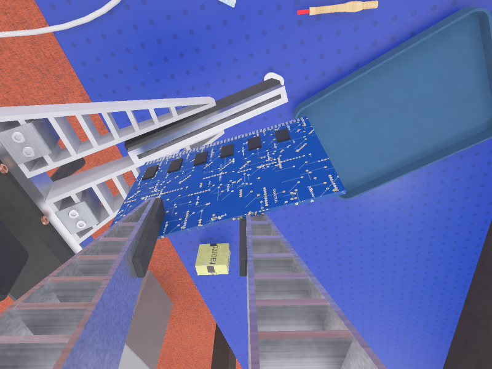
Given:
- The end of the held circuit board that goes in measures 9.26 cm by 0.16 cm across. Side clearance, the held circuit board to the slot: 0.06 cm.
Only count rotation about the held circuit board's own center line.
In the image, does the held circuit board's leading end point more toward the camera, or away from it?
away
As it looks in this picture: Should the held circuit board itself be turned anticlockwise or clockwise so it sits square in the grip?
clockwise
